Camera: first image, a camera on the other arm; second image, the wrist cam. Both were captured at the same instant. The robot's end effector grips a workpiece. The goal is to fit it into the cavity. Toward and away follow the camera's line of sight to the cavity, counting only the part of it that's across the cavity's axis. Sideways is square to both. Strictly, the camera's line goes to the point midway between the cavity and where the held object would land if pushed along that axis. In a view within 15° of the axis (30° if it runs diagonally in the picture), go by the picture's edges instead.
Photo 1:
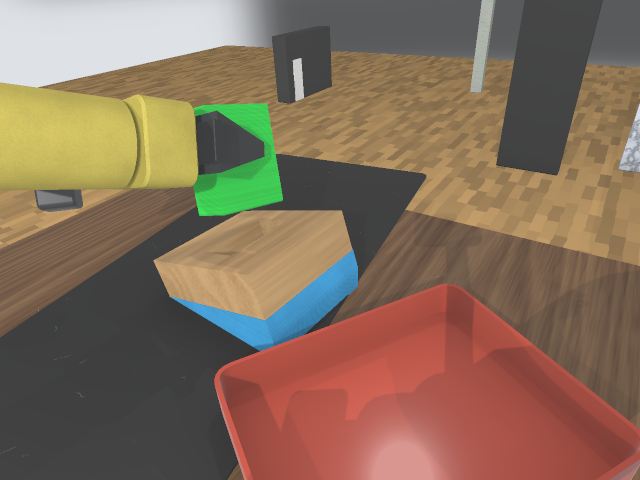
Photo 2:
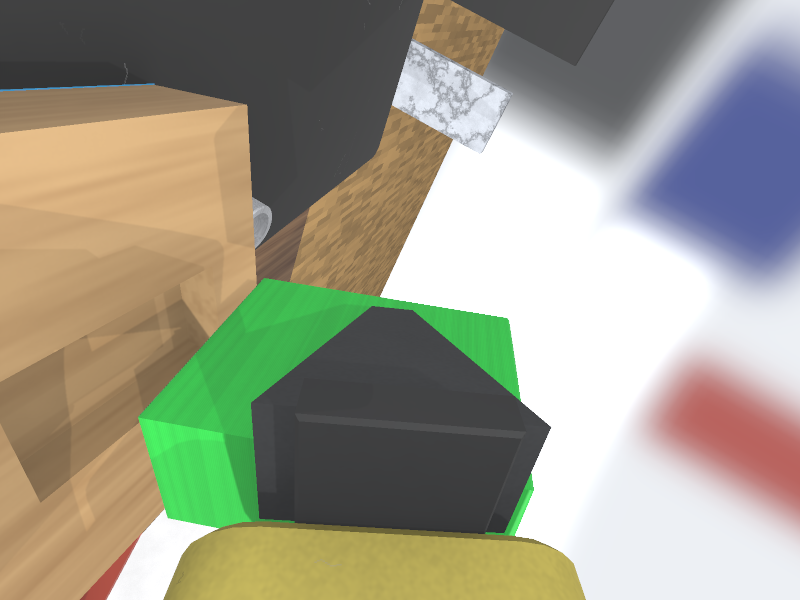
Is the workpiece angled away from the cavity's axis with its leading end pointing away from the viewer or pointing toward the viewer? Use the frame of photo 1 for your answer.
toward
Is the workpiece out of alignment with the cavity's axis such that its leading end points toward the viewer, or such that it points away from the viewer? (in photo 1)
toward
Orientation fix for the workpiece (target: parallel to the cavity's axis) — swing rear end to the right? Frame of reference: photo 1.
no
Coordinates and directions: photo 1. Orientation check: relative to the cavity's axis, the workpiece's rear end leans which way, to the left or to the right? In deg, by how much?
9° right
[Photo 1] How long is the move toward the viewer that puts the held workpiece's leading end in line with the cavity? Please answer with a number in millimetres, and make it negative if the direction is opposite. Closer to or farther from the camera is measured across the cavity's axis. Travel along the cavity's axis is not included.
3.1
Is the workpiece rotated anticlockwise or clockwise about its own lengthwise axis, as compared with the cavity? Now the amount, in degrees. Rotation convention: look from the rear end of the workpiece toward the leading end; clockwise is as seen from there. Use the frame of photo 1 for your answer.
0°
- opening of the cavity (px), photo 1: [246, 236]
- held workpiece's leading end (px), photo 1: [242, 208]
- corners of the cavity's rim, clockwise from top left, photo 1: [203, 252], [258, 220], [286, 220], [230, 255]
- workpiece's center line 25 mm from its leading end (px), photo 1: [236, 173]
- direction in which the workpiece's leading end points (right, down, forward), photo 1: [0.15, 0.97, 0.19]
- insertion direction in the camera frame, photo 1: [0.27, 0.90, 0.36]
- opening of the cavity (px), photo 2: [138, 367]
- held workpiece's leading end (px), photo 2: [220, 380]
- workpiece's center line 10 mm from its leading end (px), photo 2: [259, 387]
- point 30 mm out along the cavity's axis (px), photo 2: [241, 409]
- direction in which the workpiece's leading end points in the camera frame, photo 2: [-0.99, -0.16, 0.05]
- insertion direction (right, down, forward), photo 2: [-0.93, -0.28, 0.22]
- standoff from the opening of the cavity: 19.7 mm
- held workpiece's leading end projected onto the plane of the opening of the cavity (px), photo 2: [156, 355]
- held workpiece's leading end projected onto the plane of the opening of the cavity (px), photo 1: [251, 233]
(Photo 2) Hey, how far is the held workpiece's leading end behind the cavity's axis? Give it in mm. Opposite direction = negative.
3.4
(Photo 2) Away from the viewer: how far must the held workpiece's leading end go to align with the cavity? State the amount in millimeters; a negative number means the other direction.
-3.4
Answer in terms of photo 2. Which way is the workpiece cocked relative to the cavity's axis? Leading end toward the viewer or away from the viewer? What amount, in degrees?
7° toward
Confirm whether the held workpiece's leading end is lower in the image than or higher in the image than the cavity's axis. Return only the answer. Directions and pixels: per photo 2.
higher
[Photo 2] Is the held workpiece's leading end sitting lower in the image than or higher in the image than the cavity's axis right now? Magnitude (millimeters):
4.3 mm higher
